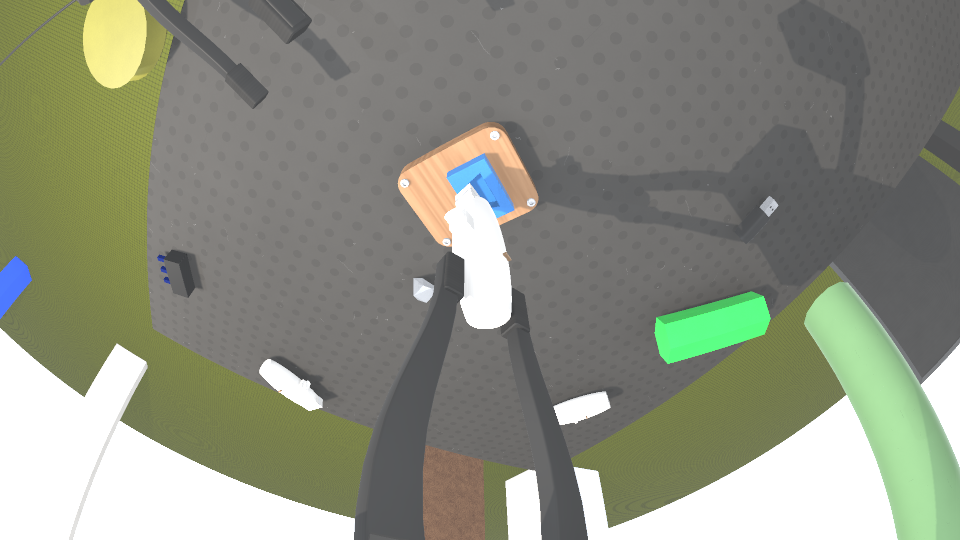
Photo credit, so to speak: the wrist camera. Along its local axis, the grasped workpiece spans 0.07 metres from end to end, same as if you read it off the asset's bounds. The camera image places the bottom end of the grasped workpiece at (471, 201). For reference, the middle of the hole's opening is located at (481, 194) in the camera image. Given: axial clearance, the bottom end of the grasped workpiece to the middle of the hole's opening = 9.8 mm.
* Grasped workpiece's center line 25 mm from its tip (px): (476, 235)
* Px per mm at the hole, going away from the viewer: 1.7
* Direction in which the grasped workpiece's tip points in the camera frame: [-0.11, -0.74, 0.66]
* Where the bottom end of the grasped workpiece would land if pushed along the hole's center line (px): (471, 192)
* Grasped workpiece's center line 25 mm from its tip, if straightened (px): (471, 227)
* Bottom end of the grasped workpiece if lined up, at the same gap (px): (481, 203)
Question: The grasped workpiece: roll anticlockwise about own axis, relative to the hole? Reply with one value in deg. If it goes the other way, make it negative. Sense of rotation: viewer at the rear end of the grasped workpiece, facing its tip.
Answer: 1
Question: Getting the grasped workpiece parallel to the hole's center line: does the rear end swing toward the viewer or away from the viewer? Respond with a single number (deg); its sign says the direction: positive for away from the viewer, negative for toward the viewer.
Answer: -10
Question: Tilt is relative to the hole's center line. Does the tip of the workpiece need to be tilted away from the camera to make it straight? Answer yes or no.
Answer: yes
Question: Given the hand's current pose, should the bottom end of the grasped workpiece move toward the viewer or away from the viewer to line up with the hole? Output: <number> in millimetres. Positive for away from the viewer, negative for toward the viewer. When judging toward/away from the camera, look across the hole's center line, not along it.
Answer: 1
